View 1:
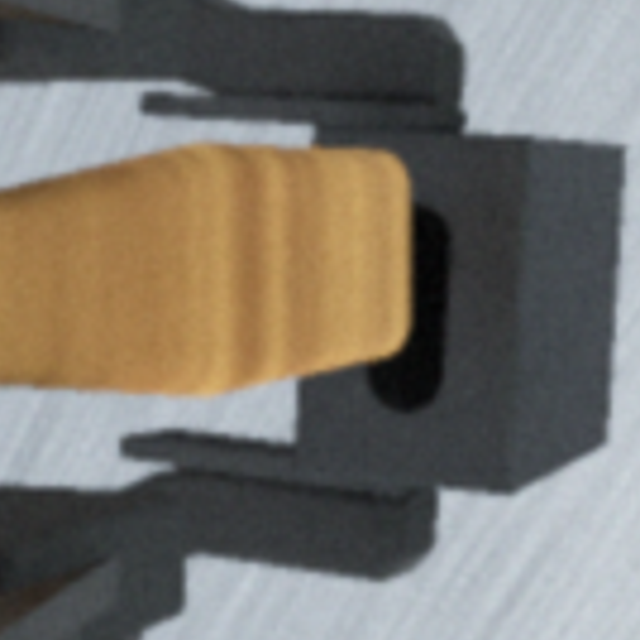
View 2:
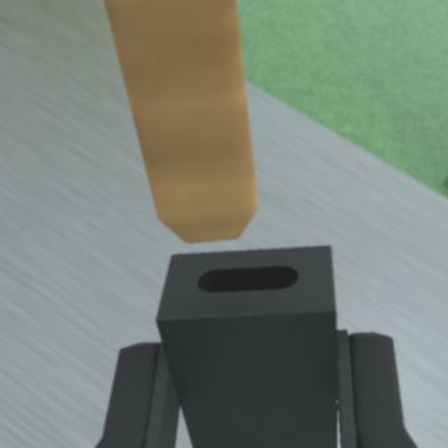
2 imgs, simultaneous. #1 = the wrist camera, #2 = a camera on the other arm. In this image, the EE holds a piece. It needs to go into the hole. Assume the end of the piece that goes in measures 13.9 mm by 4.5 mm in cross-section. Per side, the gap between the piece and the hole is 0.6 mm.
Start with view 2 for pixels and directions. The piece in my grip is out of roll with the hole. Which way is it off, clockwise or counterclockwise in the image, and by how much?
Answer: Counterclockwise, by 4°.

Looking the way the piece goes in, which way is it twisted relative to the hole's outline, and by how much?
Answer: Counterclockwise, 4°

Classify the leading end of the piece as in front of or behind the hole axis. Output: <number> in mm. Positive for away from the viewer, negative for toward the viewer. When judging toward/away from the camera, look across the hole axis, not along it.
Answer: 1

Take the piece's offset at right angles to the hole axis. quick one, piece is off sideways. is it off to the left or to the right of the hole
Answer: to the left

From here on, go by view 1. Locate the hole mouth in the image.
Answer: [408, 307]

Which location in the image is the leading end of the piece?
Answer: [390, 252]

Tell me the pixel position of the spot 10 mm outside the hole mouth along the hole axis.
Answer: [373, 313]

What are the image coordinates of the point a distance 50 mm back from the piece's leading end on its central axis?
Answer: [148, 274]

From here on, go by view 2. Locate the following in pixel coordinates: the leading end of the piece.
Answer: [212, 236]

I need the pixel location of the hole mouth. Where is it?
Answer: [247, 279]

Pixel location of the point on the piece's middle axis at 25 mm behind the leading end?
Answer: [177, 39]

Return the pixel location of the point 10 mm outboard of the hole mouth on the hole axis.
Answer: [239, 219]

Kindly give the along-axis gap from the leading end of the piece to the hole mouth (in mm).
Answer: 7 mm

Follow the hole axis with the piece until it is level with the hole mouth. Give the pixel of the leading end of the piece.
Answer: [220, 279]

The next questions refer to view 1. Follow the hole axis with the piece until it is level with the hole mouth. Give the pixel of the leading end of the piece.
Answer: [415, 250]
